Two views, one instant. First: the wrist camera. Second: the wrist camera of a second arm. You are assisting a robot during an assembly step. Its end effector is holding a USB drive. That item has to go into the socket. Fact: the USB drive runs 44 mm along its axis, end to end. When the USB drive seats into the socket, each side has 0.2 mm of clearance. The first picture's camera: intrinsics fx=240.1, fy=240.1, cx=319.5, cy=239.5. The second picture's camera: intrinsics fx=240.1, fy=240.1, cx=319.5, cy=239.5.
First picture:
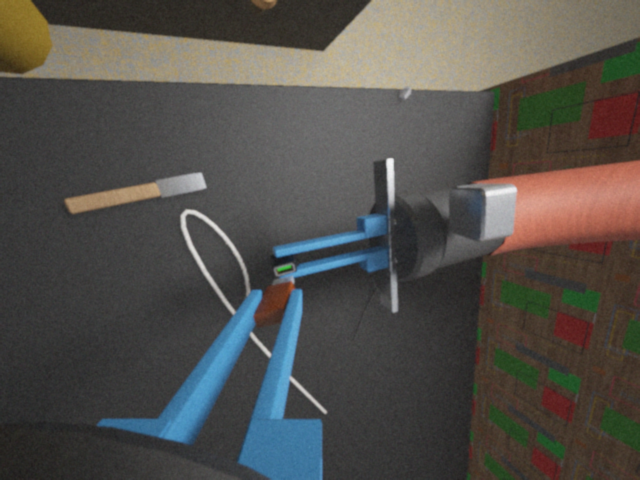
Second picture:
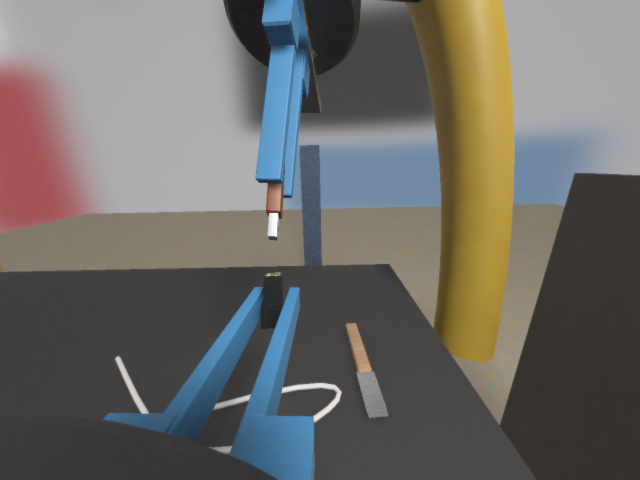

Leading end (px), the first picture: (284, 280)
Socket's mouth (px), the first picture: (284, 269)
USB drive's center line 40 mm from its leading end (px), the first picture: (271, 313)
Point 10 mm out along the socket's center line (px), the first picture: (284, 275)
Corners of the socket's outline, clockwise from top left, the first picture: (275, 269), (292, 264), (294, 270), (277, 275)
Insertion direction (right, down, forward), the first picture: [-0.13, -0.27, 0.95]
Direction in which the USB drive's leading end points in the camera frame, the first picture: [0.01, -0.23, 0.97]
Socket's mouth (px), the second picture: (273, 274)
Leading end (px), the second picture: (272, 238)
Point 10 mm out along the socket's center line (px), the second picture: (273, 254)
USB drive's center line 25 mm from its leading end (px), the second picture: (275, 191)
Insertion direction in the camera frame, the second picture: [0.03, 1.00, -0.03]
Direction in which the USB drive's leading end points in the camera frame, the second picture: [-0.03, 0.99, -0.16]
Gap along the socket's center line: 18.2 mm
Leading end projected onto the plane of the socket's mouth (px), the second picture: (273, 274)
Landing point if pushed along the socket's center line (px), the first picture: (284, 269)
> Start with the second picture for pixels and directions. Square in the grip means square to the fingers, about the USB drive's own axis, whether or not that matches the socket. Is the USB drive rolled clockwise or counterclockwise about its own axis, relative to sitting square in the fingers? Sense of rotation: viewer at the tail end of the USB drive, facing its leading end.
Counterclockwise
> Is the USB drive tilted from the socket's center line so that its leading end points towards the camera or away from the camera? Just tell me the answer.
Towards
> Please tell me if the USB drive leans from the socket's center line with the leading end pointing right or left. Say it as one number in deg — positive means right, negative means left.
-5.0
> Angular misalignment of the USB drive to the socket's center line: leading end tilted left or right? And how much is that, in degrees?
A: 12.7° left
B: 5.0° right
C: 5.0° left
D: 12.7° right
C
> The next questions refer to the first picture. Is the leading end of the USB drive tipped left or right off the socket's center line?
Right
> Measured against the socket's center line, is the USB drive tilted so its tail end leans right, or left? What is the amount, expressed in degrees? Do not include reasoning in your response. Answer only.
Left, 8.0°
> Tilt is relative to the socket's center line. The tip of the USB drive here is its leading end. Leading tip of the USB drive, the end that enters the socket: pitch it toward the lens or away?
Toward the lens
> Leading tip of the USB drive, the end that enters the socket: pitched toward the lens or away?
Away
